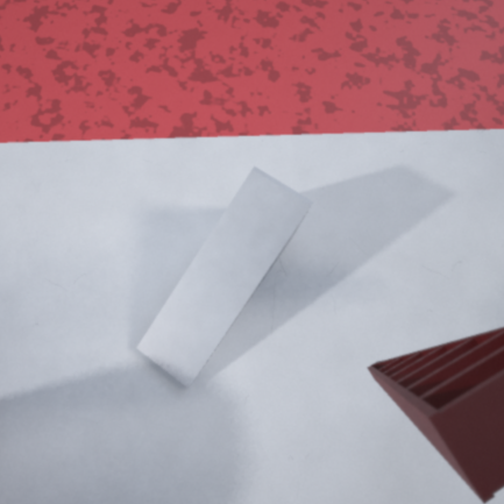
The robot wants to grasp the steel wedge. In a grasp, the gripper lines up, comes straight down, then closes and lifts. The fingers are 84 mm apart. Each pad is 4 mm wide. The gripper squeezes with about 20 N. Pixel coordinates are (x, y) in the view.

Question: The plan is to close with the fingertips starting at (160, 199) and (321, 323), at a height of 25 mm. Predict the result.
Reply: It's held firmly, and lifts cleanly.
